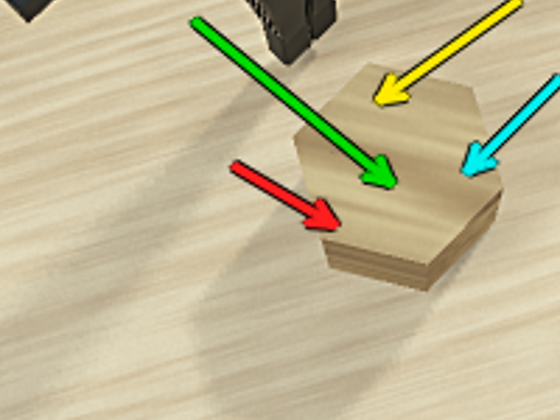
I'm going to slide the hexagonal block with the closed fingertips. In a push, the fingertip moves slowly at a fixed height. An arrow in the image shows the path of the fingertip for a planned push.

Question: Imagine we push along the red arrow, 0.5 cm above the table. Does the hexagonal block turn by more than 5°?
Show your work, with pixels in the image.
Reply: The push goes from (235, 166) to (333, 224).
In the image, it goes mostly right.
The center of mass is at (398, 181). Projected to the push's height, it's at (398, 193).
The push's line passes below the center of mass.
Pushing right, below the center of mass, turns it counterclockwise.
Answer: Yes
